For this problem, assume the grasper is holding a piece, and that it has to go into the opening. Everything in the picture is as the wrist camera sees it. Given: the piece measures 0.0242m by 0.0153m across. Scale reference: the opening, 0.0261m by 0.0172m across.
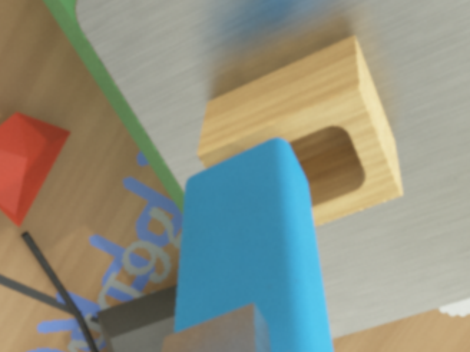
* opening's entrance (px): (301,175)
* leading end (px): (246,186)
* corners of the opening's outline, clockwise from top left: (230,166), (343,119), (371,185), (263,225)
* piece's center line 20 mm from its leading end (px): (248,240)
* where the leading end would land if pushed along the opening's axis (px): (248,172)
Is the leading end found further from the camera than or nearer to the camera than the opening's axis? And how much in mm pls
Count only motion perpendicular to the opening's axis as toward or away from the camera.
0.4 mm nearer
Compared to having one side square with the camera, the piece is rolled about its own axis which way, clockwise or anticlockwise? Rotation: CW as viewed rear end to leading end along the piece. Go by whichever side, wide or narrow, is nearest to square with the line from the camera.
anticlockwise
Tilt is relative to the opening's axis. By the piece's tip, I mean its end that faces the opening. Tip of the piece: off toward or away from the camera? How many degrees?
Away, 2.1°
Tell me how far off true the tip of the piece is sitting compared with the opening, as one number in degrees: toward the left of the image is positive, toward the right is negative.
4.4°
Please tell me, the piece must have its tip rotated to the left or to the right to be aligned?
To the right.
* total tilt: 4.9 degrees
